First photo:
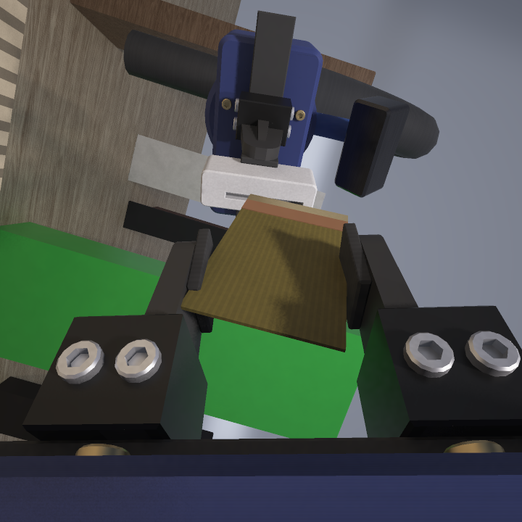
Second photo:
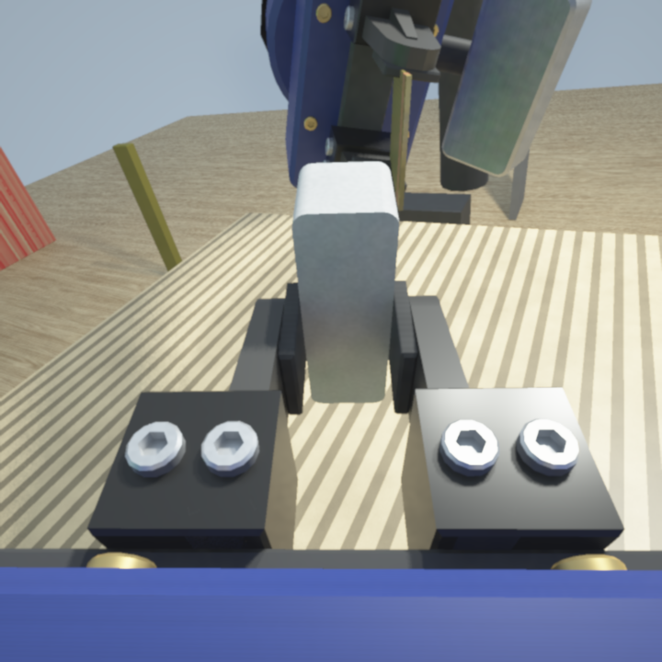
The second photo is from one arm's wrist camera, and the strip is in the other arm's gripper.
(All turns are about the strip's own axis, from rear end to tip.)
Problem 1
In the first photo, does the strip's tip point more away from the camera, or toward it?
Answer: away
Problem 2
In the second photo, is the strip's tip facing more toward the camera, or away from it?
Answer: toward
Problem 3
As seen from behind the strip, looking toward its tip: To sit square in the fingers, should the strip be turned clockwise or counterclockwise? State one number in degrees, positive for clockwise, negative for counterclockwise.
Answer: -11
